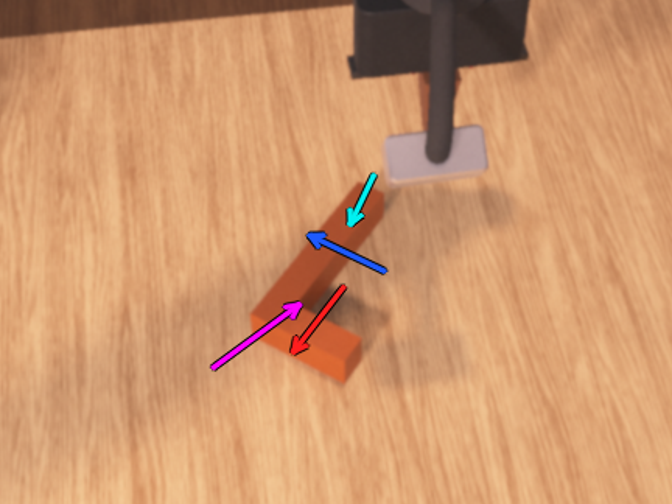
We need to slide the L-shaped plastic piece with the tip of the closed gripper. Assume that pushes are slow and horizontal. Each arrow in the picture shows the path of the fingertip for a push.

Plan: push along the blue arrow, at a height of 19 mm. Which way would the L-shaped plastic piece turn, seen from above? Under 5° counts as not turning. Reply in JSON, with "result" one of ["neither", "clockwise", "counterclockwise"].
{"result": "counterclockwise"}
